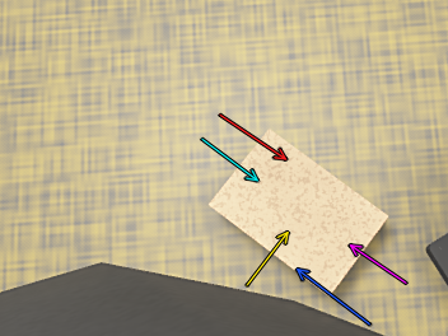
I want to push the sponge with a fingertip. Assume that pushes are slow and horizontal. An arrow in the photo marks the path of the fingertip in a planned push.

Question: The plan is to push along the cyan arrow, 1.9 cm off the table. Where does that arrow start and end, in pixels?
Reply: From (202, 139) to (257, 180)

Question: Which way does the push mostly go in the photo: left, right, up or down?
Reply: right

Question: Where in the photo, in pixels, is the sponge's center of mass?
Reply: (300, 213)

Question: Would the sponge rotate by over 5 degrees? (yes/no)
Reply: no
